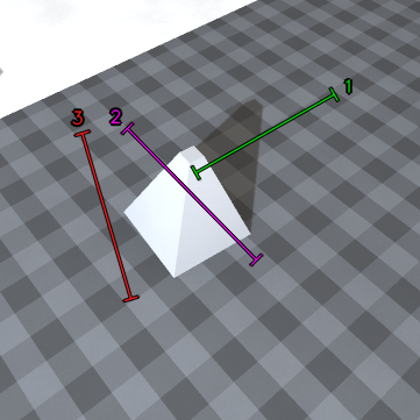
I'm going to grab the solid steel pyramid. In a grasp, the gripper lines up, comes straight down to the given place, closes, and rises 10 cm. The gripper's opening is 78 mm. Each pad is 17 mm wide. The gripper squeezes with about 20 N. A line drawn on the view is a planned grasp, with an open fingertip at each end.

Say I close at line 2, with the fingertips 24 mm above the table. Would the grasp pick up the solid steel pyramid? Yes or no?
Yes
